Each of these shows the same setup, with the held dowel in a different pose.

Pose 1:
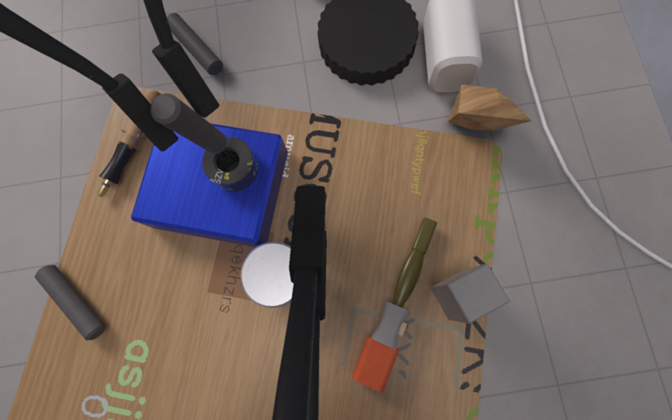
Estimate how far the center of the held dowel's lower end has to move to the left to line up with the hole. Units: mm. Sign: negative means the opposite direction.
-1

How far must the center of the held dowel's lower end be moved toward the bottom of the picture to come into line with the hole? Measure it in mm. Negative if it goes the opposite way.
4

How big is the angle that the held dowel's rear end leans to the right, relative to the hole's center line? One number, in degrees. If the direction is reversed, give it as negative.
-2.3

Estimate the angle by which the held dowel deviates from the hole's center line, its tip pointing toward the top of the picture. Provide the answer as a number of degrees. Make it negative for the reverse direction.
7.9
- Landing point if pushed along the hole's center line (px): (224, 152)
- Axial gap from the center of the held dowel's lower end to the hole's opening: 12 mm

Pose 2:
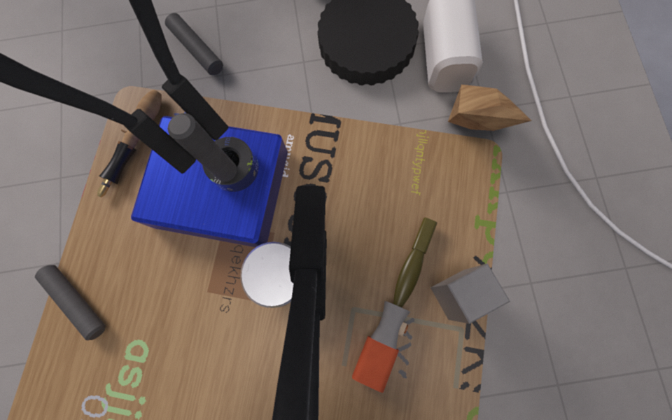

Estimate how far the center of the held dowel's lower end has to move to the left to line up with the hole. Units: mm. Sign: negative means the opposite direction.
0

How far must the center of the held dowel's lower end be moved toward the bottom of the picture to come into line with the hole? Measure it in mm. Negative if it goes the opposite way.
-6

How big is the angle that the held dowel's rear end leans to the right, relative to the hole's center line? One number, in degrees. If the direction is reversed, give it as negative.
-3.8

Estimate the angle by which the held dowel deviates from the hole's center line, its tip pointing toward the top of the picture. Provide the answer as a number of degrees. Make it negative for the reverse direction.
-3.3
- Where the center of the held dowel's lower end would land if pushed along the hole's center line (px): (227, 172)
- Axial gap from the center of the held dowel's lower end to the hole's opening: 1 mm

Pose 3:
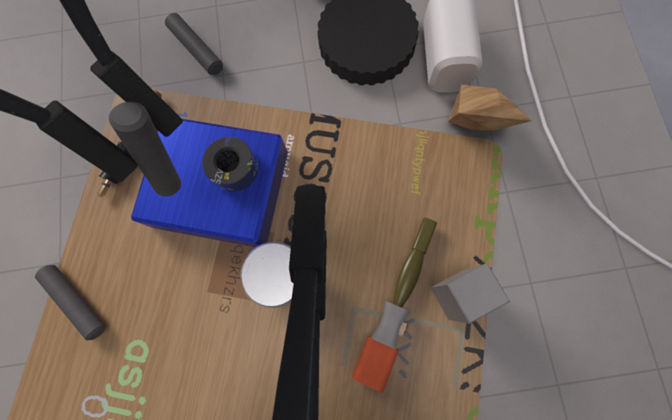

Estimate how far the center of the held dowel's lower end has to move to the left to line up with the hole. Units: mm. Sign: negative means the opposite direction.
-13

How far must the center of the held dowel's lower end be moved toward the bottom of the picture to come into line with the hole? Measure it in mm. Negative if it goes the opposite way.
-22

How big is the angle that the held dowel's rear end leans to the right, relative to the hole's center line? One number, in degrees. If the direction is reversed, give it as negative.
9.8

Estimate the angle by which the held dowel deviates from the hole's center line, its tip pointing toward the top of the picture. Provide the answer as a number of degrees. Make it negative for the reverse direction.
-10.1
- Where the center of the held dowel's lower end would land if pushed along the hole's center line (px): (196, 203)
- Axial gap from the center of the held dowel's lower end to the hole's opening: 30 mm
